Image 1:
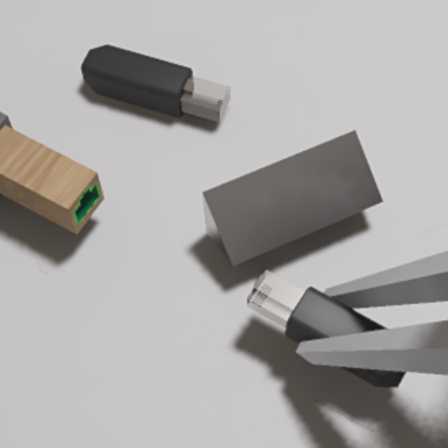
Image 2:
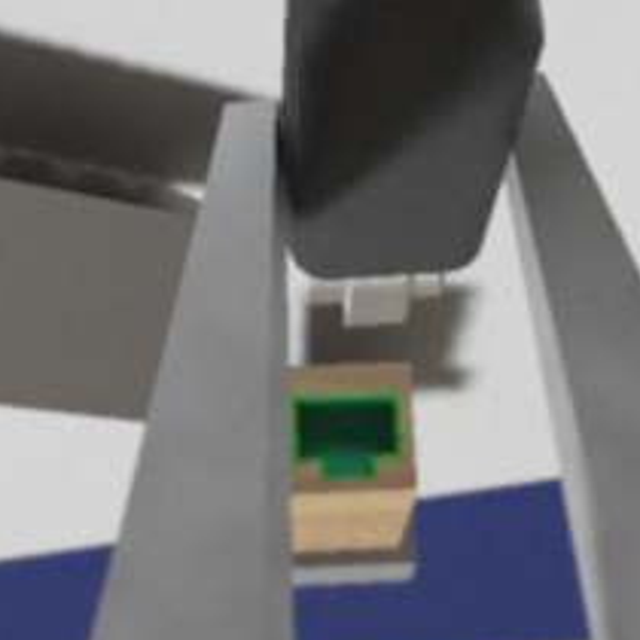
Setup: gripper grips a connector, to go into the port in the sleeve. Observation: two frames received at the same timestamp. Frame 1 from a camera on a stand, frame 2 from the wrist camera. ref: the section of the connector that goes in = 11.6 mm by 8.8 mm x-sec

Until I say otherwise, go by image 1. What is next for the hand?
Turn the connector 2.3 deg clockwise, as seen from its rear end. Shift the connector 1 mm down in the image and 1 mm away from the camera. Then push it straight in.
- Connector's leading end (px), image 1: [256, 287]
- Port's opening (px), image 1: [87, 203]
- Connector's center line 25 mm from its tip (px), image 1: [324, 326]
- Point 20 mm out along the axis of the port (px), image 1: [137, 230]
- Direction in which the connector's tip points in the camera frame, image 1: [-0.86, -0.48, 0.15]
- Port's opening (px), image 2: [346, 427]
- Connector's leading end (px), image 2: [369, 265]
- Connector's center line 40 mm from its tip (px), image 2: [405, 41]
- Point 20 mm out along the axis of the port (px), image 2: [353, 382]
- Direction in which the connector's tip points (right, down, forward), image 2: [-0.09, 0.37, 0.93]
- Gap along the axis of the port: 64 mm
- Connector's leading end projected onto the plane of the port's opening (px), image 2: [342, 443]
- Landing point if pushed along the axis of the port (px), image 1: [87, 199]
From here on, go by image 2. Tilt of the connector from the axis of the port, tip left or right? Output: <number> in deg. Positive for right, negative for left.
-0.5
